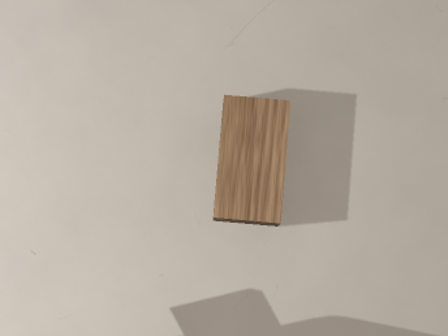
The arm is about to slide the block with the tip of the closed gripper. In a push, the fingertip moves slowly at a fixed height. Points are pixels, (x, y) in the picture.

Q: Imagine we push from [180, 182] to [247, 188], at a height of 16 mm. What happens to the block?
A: It slides, and turns counterclockwise by about 35° (seen from above).
